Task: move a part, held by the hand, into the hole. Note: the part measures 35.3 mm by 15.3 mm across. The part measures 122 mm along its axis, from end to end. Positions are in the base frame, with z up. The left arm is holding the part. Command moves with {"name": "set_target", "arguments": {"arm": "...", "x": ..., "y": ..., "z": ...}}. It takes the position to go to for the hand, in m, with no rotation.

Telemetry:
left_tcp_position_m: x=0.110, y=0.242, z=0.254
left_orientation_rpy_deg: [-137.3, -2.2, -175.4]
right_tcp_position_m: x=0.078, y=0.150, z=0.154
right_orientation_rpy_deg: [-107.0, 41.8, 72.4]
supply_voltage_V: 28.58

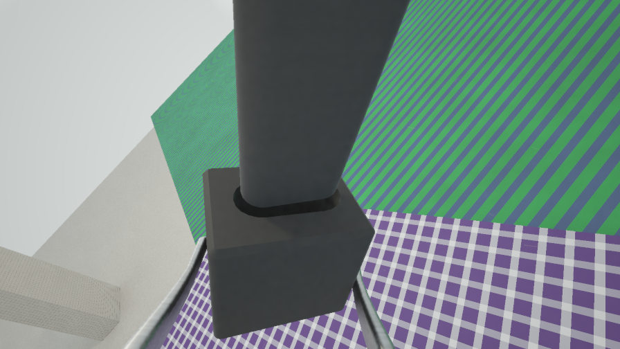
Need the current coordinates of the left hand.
x=0.110, y=0.242, z=0.254

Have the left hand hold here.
{"name": "set_target", "arguments": {"arm": "left", "x": 0.110, "y": 0.242, "z": 0.254}}

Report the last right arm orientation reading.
[-107.0, 41.8, 72.4]
